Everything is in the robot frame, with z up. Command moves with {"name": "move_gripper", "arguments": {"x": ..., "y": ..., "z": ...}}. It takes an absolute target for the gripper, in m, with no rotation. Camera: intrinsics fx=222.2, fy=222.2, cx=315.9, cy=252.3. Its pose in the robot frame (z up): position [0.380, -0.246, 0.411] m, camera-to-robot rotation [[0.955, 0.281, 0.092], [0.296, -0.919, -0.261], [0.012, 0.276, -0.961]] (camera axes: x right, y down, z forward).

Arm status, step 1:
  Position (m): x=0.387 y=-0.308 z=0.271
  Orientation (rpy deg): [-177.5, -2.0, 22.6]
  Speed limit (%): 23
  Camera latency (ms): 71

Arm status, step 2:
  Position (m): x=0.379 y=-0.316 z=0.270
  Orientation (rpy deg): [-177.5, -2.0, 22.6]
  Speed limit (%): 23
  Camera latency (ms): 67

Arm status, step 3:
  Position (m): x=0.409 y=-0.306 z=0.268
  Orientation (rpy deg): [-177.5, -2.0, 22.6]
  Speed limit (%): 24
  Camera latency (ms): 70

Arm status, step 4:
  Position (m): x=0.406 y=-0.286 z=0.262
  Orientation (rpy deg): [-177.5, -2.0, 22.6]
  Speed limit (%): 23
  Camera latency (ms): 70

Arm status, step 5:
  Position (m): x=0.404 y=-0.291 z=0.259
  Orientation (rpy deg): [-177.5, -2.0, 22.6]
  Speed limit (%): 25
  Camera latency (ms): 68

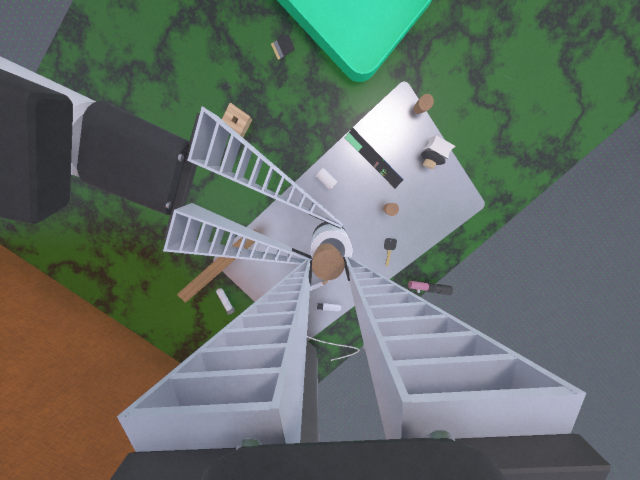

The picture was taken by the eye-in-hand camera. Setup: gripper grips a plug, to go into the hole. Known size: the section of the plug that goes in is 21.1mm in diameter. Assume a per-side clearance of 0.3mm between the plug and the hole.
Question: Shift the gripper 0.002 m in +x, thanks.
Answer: {"name": "move_gripper", "arguments": {"x": 0.406, "y": -0.291, "z": 0.259}}
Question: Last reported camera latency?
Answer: 68 ms
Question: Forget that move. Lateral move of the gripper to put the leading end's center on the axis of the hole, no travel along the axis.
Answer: {"name": "move_gripper", "arguments": {"x": 0.408, "y": -0.288, "z": 0.259}}
